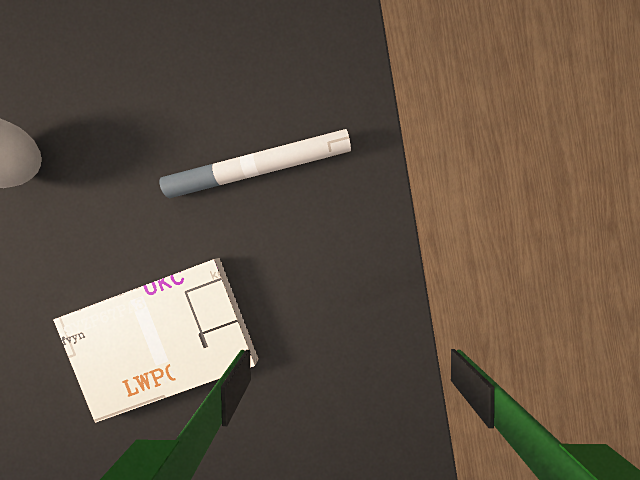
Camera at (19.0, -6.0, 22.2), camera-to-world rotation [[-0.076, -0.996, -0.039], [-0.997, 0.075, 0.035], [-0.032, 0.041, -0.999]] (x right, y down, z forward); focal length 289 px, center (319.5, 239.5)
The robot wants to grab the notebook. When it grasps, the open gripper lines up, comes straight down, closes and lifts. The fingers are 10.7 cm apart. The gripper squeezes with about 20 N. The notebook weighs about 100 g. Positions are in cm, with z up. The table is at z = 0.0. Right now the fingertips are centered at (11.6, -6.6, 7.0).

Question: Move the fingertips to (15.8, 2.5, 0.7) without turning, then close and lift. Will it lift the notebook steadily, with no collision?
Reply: No

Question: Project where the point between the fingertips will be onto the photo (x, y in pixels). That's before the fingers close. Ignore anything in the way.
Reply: (220, 279)

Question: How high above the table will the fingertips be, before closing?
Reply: 0.7 cm
